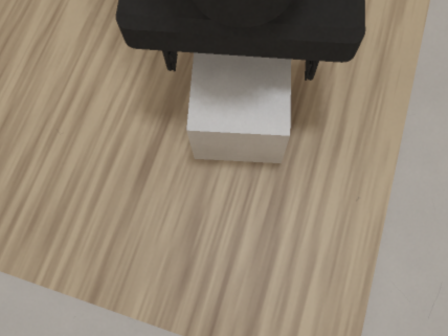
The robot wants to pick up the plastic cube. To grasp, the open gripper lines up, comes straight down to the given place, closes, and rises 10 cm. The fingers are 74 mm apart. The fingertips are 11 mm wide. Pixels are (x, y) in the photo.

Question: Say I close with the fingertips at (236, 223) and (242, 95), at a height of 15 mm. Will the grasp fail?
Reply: Yes
